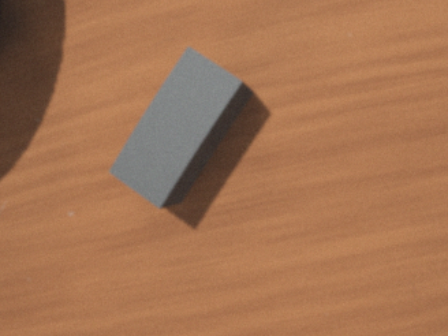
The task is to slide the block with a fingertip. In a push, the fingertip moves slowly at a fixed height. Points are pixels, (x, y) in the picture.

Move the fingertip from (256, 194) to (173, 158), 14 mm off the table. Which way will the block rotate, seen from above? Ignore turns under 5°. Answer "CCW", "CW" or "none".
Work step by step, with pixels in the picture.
In the picture, it goes mostly left.
The center of mass is at (183, 129).
The push's line passes below the center of mass.
Pushing left, below the center of mass, turns it clockwise.
Answer: CW
